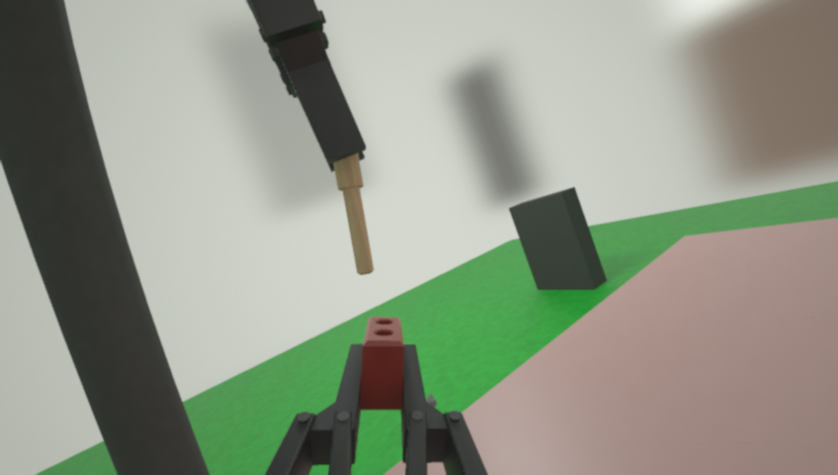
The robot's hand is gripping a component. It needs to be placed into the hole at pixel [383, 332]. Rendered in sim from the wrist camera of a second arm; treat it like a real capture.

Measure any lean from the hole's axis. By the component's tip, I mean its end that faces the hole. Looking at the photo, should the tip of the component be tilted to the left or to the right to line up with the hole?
To the left.

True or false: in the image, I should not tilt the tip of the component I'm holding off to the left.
False

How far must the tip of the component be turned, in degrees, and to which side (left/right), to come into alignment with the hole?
12 degrees, left

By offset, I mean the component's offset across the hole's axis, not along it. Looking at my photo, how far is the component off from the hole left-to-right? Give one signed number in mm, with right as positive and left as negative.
-10 mm

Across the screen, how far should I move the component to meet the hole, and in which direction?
10 mm to the right

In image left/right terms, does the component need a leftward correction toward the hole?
No
